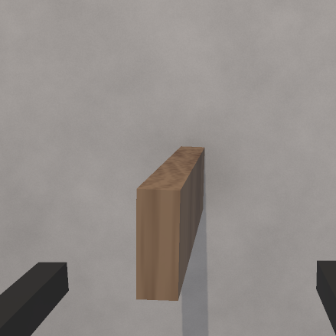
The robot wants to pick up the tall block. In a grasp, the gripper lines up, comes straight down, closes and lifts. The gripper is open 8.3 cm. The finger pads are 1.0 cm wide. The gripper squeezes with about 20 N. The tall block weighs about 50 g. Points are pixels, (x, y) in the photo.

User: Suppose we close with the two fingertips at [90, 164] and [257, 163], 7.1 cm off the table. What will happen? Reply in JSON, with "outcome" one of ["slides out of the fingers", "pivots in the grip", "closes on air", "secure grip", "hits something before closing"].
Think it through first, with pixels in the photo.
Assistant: Way in: clear.
The fingers overlap it by 4.4 cm from their tips.
Width at the pads: 1.6 cm
Once gripped, the pads press on it head-on.
Weight: about 50 g
Center of mass: [179, 202], 2.2 cm horizontally from the middle of where it's gripped
The pads can hold that.
Answer: {"outcome": "secure grip"}
